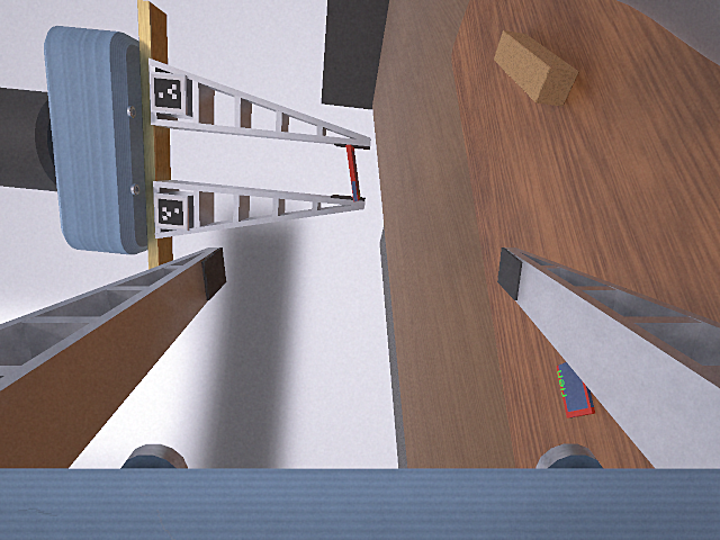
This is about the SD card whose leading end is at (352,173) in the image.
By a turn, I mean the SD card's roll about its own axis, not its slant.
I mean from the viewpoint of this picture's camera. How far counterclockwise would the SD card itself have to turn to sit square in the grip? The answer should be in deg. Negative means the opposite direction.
-13.0
